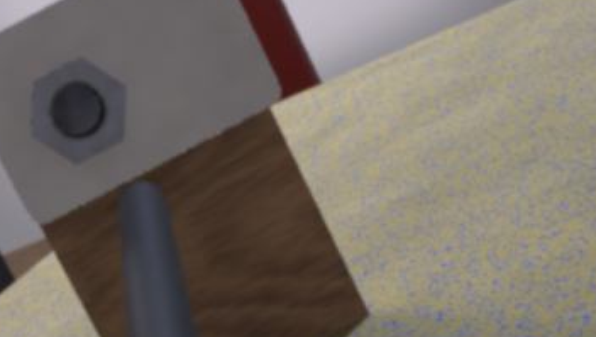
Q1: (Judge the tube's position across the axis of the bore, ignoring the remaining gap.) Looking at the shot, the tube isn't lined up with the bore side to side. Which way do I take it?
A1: Left
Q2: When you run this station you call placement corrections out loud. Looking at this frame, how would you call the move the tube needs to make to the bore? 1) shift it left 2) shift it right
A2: 1
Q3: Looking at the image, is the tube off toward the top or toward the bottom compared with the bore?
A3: It's off toward the bottom of the image.
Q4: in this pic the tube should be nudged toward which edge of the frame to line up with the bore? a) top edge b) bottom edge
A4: a
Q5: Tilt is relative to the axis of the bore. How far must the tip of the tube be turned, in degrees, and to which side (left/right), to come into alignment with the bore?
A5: 3.6 degrees, left
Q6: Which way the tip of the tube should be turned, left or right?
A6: It should be turned to the left.
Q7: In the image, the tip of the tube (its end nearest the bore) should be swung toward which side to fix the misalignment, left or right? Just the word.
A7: left
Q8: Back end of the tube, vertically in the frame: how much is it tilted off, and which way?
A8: 10.4°, down
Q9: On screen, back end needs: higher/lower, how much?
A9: Higher, 10.4°
